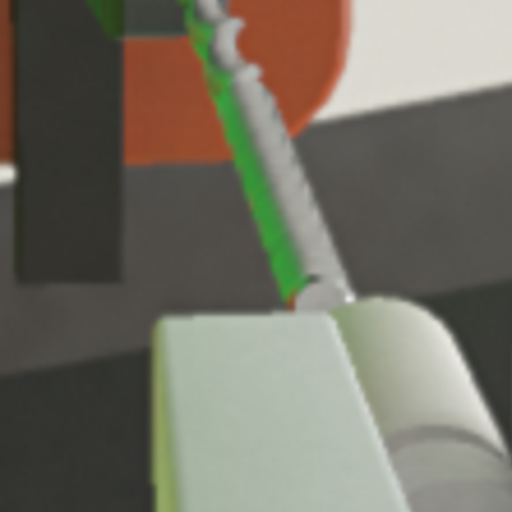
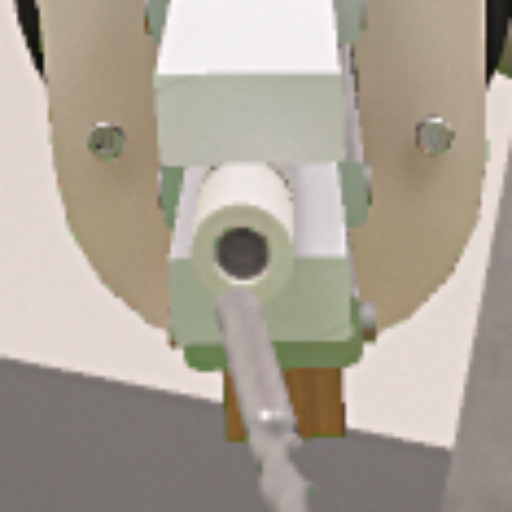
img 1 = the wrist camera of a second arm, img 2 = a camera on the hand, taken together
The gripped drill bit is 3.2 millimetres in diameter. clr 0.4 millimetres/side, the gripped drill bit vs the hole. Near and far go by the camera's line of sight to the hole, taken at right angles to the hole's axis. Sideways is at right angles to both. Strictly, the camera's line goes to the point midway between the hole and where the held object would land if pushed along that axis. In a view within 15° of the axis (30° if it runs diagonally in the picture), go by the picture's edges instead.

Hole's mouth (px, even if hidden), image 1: (374, 379)
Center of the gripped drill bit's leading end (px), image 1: (321, 306)
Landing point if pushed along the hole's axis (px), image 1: (352, 386)
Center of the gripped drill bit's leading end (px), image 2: (236, 307)
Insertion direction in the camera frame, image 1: [0.06, 0.24, -0.97]
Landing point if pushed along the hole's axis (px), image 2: (239, 267)
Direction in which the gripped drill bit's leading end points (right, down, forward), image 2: [-0.21, -0.46, 0.86]
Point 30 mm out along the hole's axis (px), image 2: (235, 369)
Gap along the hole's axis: 11.3 mm
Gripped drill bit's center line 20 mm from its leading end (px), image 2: (262, 398)
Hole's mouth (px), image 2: (242, 255)
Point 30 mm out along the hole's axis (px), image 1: (295, 188)

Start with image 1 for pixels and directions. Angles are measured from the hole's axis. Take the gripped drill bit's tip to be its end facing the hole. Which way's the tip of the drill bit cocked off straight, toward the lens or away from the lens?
Away

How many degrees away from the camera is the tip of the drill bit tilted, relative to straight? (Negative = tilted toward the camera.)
6°
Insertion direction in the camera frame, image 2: [-0.11, -0.44, 0.89]

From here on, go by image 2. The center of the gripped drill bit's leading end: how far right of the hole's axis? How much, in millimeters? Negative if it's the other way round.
-0.3
